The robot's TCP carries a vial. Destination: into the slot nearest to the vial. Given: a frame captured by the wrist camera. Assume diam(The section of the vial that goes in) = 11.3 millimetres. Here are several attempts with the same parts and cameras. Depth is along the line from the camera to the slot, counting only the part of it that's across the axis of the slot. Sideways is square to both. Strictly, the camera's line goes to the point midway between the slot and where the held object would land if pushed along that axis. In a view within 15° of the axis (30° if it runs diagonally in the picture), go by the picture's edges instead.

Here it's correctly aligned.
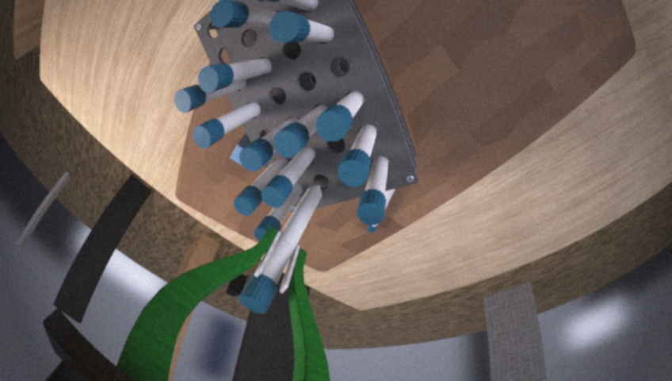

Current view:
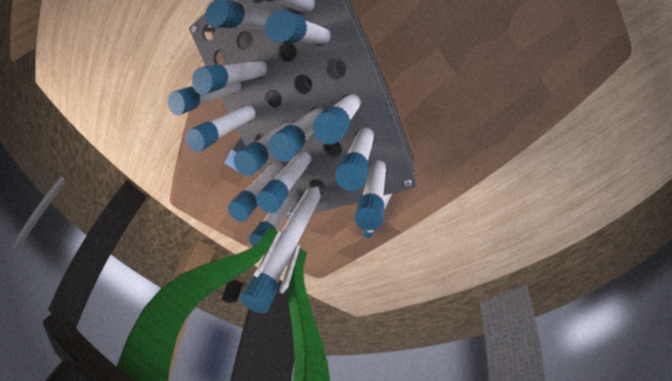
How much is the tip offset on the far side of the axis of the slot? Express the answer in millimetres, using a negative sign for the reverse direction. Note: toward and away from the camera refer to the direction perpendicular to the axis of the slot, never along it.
0.2

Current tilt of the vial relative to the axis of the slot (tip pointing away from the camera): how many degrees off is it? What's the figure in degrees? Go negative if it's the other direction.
0

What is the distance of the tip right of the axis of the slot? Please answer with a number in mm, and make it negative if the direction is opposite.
0.1
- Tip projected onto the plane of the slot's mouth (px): (317, 187)
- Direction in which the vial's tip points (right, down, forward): [0.20, -0.51, 0.83]
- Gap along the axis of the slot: 0.8 mm

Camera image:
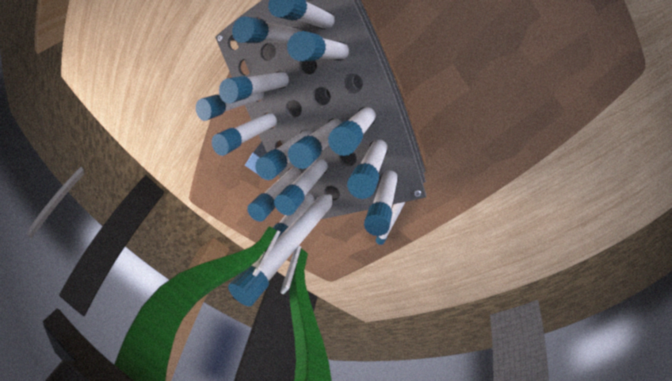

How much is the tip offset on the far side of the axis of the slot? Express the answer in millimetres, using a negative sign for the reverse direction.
-4.8

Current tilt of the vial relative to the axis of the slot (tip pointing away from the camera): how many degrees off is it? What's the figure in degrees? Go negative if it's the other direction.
1

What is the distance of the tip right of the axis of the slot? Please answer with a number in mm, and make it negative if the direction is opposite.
0.2
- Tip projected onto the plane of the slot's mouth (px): (334, 189)
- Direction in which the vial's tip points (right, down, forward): [0.36, -0.42, 0.83]
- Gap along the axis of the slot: 11.5 mm

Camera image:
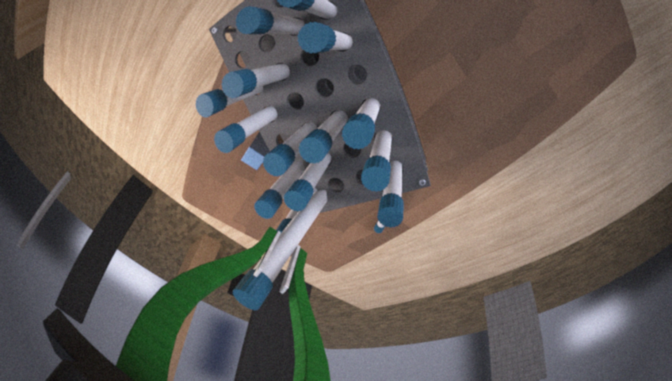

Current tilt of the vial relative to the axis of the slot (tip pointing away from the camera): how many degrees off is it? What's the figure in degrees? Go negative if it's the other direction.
1

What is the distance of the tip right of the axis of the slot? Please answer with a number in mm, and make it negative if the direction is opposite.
-5.8
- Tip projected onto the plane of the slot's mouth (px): (329, 182)
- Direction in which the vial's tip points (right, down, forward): [0.30, -0.47, 0.83]
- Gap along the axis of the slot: 13.4 mm

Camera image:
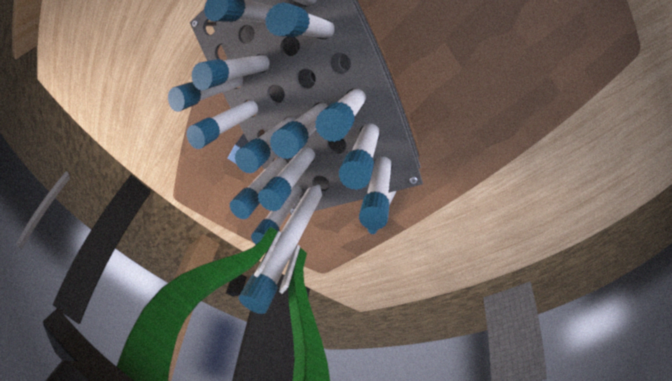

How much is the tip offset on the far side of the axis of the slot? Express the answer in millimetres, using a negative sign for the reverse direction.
3.2

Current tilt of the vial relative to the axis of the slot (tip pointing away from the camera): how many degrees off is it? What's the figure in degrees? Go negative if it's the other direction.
0

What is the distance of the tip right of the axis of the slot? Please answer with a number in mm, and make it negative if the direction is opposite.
-0.5
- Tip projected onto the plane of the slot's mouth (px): (318, 186)
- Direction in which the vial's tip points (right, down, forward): [0.23, -0.53, 0.82]
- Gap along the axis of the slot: 0.2 mm

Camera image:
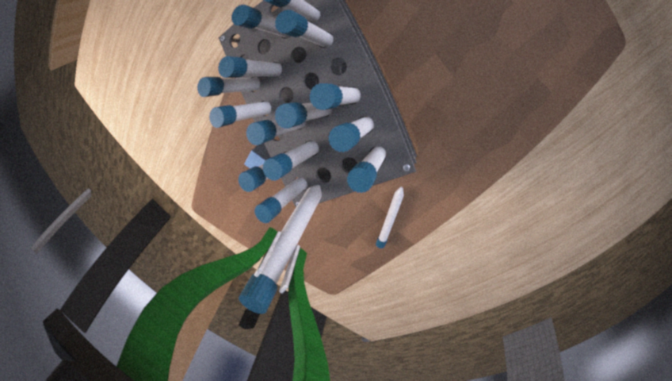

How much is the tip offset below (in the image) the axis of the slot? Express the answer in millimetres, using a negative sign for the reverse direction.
2.1

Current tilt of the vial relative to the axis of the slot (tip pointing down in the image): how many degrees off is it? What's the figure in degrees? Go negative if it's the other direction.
-9

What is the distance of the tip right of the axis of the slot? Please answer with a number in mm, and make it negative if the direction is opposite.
3.3
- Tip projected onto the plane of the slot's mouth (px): (327, 178)
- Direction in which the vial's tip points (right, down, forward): [0.23, -0.53, 0.82]
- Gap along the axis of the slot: 19.3 mm

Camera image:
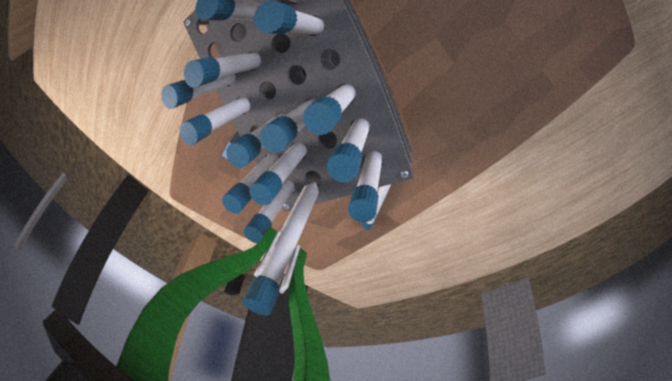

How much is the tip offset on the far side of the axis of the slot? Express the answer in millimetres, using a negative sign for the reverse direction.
1.9

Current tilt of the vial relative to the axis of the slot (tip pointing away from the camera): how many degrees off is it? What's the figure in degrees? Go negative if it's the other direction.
0

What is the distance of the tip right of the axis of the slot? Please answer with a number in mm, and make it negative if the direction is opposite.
3.0
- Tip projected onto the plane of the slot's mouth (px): (315, 182)
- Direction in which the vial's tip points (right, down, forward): [0.18, -0.56, 0.81]
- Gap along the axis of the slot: 2.0 mm

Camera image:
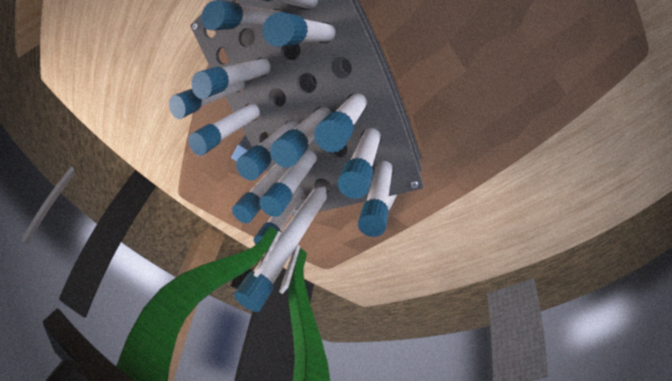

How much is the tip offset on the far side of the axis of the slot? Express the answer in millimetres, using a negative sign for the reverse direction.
0.1

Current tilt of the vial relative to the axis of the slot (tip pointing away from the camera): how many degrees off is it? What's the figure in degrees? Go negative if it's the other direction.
1

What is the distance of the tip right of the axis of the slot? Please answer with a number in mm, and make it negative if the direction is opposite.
1.5
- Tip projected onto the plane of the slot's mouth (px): (324, 187)
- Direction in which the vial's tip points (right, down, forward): [0.29, -0.51, 0.81]
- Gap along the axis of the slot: 1.1 mm
